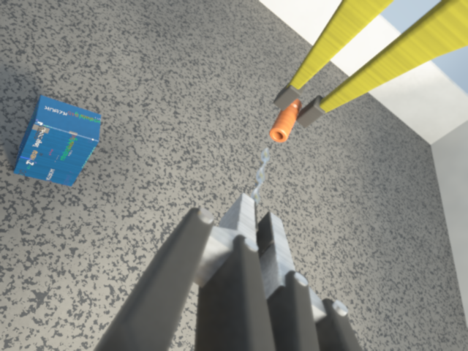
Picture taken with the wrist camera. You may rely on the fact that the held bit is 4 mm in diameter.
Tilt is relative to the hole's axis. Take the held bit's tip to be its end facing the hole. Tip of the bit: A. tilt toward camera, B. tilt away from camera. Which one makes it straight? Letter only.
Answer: B

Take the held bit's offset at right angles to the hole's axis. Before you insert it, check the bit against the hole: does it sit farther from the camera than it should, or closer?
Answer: Closer

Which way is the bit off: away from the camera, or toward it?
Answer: toward

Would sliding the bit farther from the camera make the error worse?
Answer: No

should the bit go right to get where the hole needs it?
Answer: yes

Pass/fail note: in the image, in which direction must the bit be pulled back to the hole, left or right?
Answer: Right

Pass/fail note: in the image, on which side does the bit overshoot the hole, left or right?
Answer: Left

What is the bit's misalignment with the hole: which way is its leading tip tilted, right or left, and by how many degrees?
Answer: Left, 10 degrees

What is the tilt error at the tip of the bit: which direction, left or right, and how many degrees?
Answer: Left, 10°

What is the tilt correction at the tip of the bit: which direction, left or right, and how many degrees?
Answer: Right, 10°
